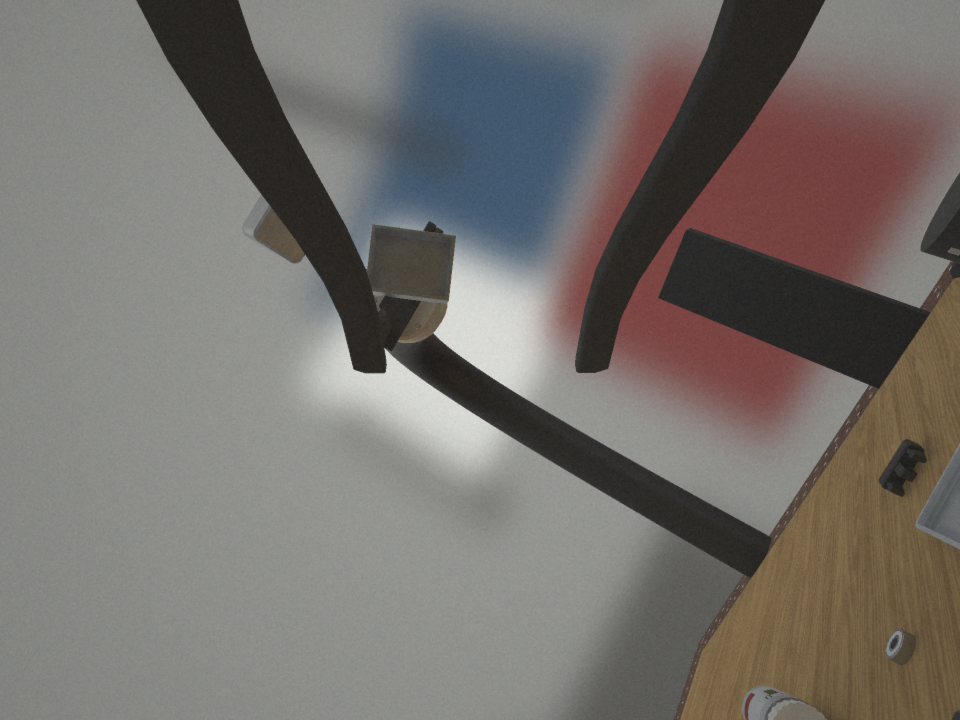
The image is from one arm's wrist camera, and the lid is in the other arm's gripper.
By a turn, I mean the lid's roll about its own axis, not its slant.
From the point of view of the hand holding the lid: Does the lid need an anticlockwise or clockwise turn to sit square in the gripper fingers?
Anticlockwise
